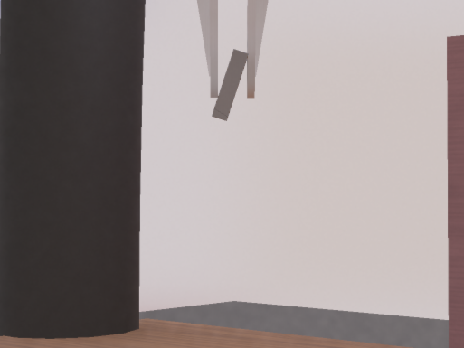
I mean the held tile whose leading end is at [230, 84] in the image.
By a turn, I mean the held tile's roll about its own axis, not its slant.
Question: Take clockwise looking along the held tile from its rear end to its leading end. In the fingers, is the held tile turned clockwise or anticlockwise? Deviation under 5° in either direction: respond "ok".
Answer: Anticlockwise
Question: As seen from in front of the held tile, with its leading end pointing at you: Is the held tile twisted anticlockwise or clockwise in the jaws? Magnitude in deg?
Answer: Clockwise, 18°
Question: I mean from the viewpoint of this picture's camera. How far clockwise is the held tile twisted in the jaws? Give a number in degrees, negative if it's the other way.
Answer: +18
